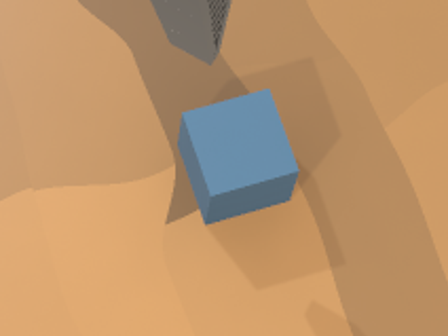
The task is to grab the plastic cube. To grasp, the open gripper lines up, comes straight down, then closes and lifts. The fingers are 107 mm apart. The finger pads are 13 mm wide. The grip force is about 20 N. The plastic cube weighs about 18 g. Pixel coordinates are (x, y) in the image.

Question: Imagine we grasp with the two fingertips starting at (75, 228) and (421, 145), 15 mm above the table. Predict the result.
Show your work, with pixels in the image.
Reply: Way in: clear.
The fingers overlap it by 12 mm from their tips.
Width at the pads: 27 mm
Once gripped, the pads press on it head-on.
Weight: about 18 g
Center of mass: (236, 157), 11 mm horizontally from the middle of where it's gripped
The pads can hold that.
Answer: It's held firmly, and lifts cleanly.
